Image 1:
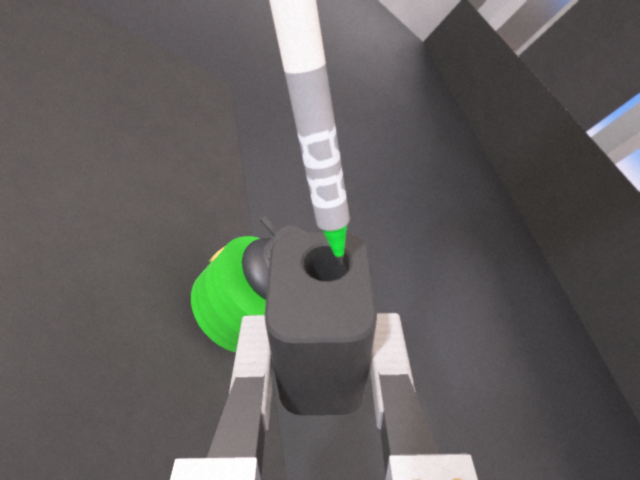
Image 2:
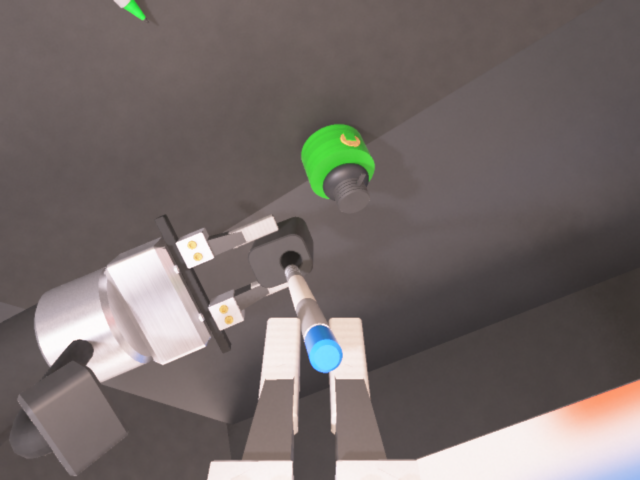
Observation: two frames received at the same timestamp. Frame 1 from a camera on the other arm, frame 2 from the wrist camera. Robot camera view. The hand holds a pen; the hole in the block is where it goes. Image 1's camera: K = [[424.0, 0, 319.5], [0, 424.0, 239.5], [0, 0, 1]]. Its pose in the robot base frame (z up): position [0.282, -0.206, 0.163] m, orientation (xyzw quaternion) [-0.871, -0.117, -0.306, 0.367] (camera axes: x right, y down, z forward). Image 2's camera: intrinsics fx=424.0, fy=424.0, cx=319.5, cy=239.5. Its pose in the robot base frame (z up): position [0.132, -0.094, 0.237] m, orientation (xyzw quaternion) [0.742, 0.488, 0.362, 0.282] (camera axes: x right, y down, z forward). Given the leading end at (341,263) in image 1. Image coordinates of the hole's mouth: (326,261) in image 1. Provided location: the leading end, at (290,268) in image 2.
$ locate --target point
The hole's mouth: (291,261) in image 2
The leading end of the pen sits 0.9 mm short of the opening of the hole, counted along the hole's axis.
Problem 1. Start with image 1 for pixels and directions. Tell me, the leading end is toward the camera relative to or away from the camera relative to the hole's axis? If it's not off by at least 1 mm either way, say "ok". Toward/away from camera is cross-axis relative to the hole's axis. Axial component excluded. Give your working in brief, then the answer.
Image 1: leading end at (341,263), hole at (326,261)
Image 2: leading end at (290,268), hole at (291,261)
Let g be the gap along the axis, d the offset away from image 1's camera, and s the offset to the right in image 1
s ≈ 3.8 mm
In image 1 it looks -0.6 mm out along the axis: 0.65 g + 0.76 d - 0.02 s = -0.6
In image 2 it looks 0.4 mm across the axis (right is positive): 0.88 d + 0.47 s = 0.4
Solving: g = 1.0 mm, d = -1.6 mm
So: toward
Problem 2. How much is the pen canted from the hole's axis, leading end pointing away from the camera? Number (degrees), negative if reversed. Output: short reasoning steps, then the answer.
If it were straight, the pen would be seen about 40° from end-on
It's seen about 51° from end-on
Its tail end leans 51 - 40 = 11° away from the camera, so its leading end points toward the camera
So: -11
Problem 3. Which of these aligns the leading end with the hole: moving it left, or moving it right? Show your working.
Leading end at (341,263), hole at (326,261)
Gap along the axis ≈ 0.9 mm
Pushed straight in, it lands at (340,266)
Its miss has a component of 14.3 px right
Scale that way ≈ 3.79 px/mm
Offset = 14.3 / 3.79 = 3.8 mm
So: left
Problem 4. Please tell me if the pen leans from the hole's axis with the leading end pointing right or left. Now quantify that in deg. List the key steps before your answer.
Leading end at (341,263)
50 mm back along its center line: (304,65)
If it were straight, that would be at (347,79)
The difference has a component of 44.5 px left
At about 5.42 px/mm, that's 44.5 / 5.42 = 8.2 mm
Its tail end leans asin(8.2 / 50) = 9° that way, so its leading end points right
So: right, 9°
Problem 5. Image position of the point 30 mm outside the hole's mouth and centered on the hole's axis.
(326,170)
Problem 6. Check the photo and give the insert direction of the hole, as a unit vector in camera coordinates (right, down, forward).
[0.01, 0.69, 0.73]
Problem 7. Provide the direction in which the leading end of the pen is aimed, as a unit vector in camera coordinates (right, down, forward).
[0.17, 0.80, 0.58]
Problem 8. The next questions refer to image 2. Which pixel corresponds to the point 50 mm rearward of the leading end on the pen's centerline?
(296,283)
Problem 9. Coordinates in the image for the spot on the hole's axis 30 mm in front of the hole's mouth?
(288,280)
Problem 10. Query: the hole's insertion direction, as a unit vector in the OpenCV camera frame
[-0.01, -0.28, 0.96]
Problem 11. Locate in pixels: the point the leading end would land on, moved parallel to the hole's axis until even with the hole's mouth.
(290,267)
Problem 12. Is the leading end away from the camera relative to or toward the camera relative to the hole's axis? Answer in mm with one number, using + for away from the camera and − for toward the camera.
+4.1
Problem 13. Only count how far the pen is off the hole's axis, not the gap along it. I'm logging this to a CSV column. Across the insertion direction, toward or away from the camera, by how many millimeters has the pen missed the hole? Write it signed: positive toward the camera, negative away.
-4.1
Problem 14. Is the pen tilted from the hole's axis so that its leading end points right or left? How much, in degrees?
left, 4°
